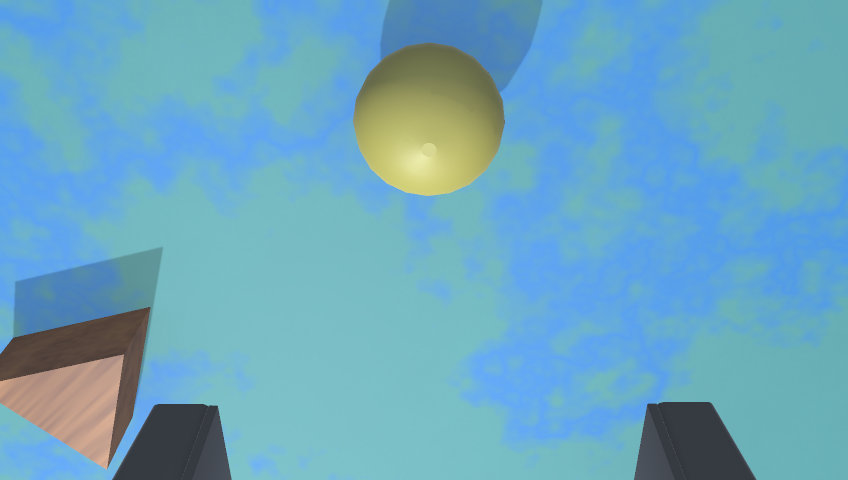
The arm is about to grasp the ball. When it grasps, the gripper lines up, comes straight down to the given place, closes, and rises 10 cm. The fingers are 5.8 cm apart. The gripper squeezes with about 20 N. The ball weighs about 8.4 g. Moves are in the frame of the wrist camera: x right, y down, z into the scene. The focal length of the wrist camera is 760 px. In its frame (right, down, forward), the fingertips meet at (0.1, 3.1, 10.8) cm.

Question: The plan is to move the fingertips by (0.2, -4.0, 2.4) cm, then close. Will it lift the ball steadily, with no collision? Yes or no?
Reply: No
